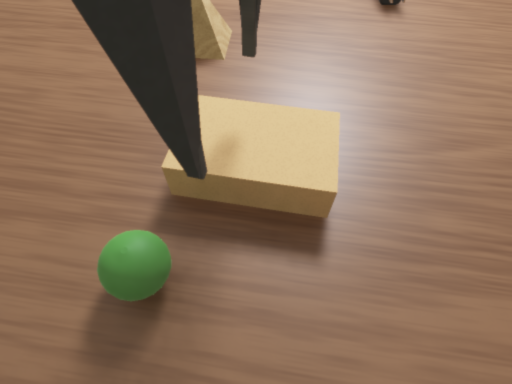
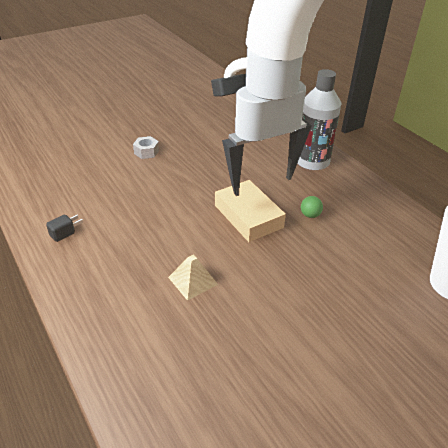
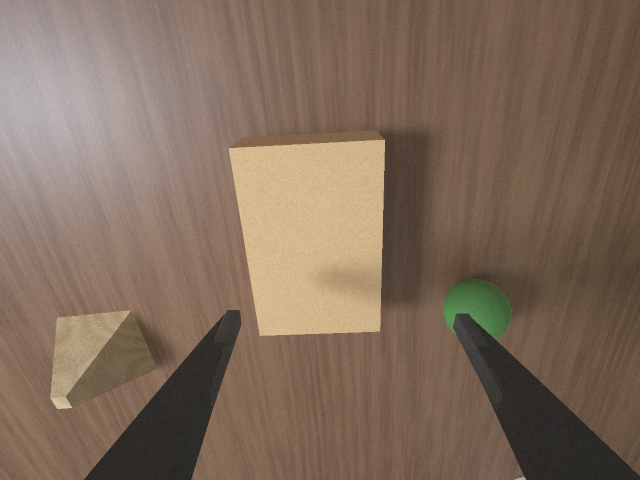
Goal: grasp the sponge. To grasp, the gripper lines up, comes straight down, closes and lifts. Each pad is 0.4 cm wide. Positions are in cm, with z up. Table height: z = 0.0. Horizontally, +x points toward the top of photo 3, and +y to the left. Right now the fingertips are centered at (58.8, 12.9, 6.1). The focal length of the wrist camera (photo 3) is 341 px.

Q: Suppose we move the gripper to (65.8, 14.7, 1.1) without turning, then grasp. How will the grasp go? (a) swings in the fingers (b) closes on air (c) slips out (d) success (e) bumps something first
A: b

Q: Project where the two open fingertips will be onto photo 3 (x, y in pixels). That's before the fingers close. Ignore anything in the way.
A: (206, 112) and (398, 114)

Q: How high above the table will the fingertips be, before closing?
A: 1.1 cm
